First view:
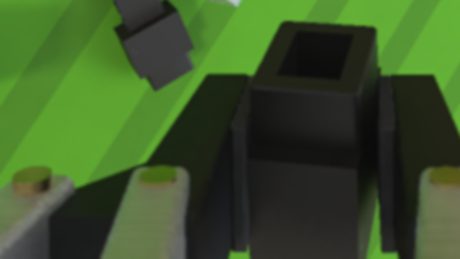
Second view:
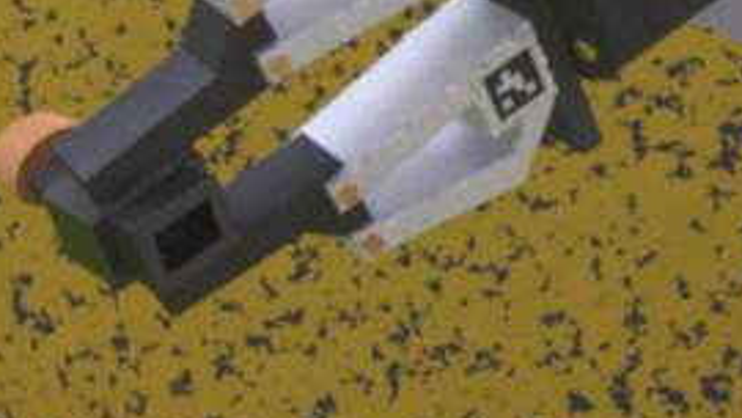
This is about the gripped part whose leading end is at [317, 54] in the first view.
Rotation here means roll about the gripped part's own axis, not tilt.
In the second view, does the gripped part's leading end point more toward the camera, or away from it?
Toward
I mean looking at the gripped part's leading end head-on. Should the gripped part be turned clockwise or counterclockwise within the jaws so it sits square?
Counterclockwise
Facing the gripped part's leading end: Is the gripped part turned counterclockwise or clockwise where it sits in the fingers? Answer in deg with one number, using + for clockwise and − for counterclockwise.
+9
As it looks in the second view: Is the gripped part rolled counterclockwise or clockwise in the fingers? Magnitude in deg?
9° clockwise
